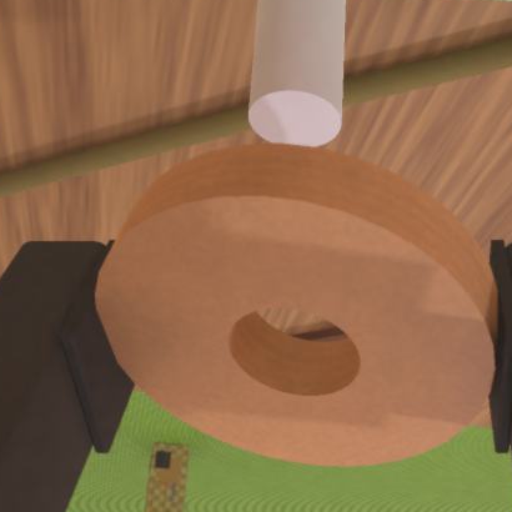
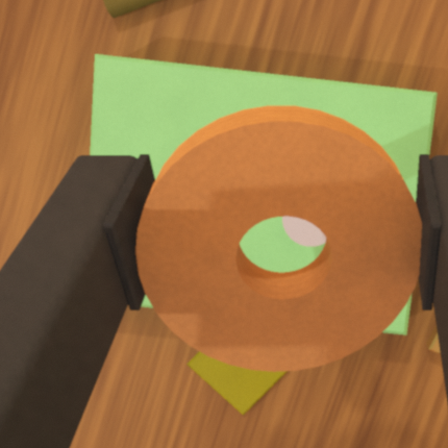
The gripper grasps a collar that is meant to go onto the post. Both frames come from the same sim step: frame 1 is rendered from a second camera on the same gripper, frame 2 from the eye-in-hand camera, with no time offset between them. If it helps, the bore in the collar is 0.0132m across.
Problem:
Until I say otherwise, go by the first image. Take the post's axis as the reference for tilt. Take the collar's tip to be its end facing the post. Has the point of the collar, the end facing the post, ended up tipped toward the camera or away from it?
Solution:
Away from it
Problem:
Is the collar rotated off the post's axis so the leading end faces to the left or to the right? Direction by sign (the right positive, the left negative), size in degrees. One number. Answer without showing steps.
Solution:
10
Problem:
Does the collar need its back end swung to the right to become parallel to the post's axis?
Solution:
Yes
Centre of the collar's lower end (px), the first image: [309, 299]
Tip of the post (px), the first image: [295, 120]
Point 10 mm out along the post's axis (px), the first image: [290, 196]
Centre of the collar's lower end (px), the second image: [282, 234]
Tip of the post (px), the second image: [310, 218]
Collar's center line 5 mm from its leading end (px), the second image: [283, 250]
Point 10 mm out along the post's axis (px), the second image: [306, 225]
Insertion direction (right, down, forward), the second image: [0.00, -0.14, 0.99]
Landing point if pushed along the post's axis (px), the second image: [296, 216]
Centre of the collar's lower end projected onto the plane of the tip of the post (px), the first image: [318, 123]
